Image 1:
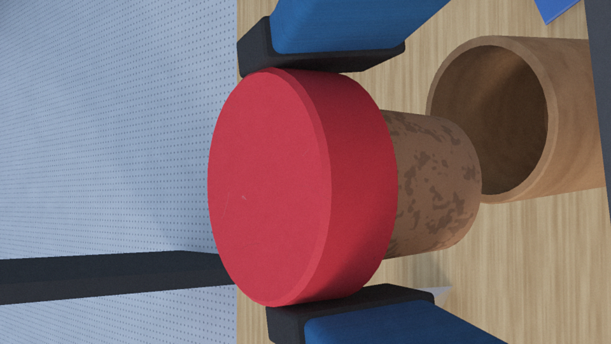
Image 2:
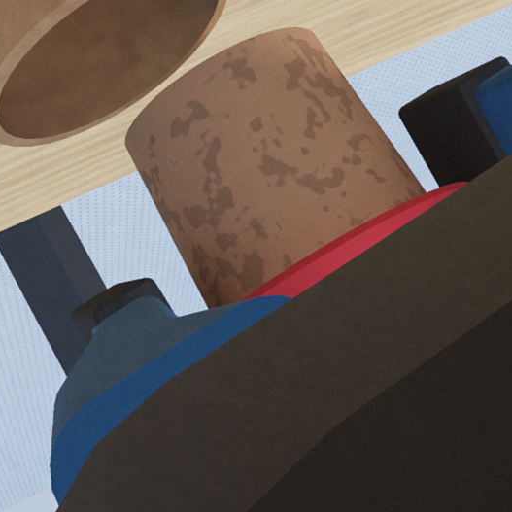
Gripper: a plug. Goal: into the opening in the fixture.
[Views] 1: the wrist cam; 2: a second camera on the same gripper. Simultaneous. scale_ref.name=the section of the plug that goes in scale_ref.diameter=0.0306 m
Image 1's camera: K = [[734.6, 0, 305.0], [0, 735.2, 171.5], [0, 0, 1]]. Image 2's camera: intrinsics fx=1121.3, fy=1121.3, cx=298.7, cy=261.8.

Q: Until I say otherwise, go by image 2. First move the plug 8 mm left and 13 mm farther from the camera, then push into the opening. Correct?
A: No. That move goes the wrong way. Tilt the plug's back end 5° right, pivoting on its leading end. Move the plug 8 mm left and 13 mm closer to the camera. Then push it straight in.
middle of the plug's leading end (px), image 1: (431, 183)
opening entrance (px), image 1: (484, 120)
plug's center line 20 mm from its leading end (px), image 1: (356, 184)
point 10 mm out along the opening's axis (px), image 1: (451, 122)
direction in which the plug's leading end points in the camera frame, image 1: [0.83, -0.01, 0.55]
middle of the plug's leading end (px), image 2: (221, 94)
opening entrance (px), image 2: (111, 56)
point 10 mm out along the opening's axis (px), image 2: (159, 122)
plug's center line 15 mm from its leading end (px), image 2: (281, 192)
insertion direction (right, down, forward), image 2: [-0.58, -0.80, 0.16]
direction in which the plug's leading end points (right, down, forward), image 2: [-0.51, -0.85, 0.15]
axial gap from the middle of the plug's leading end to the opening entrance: 7 mm
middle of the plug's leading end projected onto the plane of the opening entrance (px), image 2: (189, 49)
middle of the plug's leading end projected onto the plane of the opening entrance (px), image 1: (455, 180)
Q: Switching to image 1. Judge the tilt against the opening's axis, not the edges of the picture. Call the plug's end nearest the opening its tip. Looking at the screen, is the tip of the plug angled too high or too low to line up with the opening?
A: Too low
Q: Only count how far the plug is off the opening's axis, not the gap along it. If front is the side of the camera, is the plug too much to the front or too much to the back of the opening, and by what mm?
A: Too much to the back, 9 mm.
